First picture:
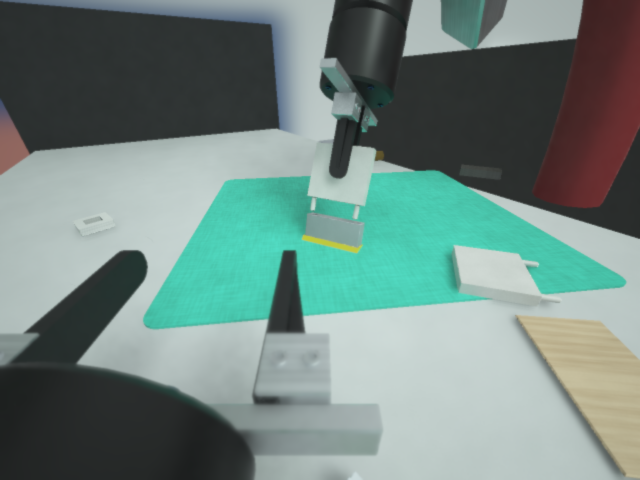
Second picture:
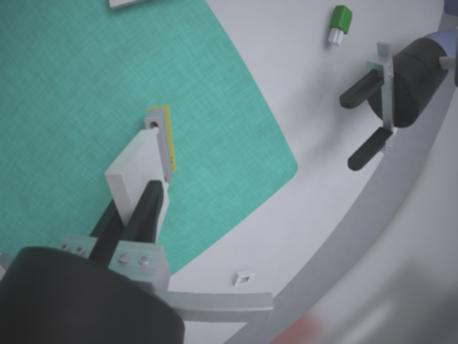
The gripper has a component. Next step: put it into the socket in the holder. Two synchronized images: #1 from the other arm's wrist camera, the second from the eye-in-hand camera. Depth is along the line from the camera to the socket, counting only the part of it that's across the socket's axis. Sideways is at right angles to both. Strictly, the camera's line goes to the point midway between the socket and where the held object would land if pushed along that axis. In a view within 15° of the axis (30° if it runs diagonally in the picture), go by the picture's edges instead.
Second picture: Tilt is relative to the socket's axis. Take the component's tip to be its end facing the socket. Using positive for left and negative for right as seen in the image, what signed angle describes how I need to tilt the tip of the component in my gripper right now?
9°

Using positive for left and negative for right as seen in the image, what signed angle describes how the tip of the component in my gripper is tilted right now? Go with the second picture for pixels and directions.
-9°

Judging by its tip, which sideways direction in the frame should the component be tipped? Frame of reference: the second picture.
Left

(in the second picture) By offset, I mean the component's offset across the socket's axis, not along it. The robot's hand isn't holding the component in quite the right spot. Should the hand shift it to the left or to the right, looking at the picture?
It should shift it to the left.

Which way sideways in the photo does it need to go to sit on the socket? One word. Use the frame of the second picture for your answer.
left

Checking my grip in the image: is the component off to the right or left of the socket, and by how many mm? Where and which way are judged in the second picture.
Right, 3 mm
